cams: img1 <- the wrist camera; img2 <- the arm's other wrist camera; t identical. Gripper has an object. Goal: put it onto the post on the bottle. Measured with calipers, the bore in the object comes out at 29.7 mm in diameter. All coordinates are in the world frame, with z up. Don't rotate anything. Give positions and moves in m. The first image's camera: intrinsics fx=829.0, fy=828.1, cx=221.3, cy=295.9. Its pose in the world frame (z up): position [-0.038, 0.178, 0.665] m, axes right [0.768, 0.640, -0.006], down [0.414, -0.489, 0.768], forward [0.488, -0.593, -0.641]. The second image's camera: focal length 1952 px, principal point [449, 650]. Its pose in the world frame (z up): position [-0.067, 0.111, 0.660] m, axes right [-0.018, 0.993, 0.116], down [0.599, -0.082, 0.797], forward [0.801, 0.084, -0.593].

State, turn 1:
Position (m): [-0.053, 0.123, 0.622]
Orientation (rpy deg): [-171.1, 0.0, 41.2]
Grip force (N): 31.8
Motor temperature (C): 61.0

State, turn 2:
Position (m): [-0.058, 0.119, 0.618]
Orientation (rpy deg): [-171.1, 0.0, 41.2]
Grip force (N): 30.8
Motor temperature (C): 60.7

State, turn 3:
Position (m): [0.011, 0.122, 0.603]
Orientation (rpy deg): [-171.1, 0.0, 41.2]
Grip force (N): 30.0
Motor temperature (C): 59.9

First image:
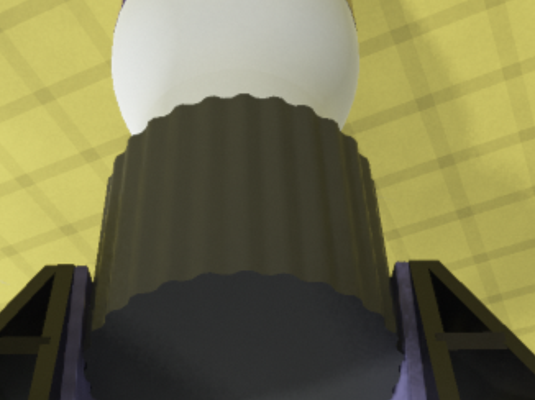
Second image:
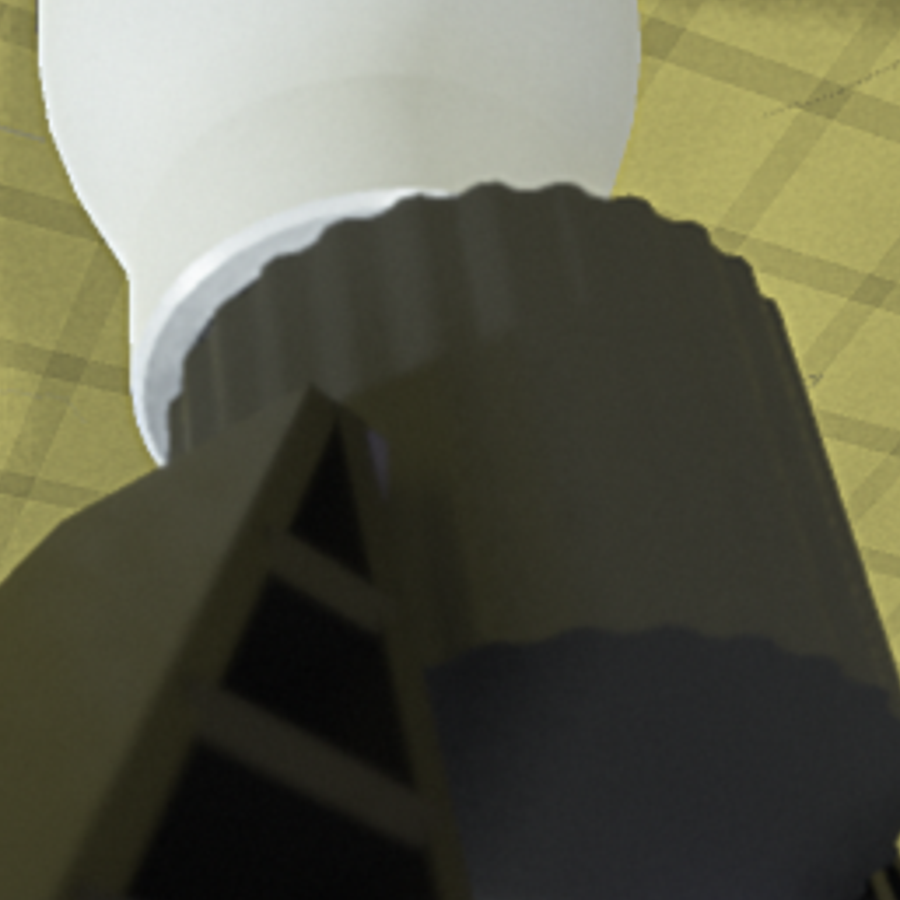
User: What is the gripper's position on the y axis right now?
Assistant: 0.122
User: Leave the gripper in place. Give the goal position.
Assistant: [0.011, 0.122, 0.603]
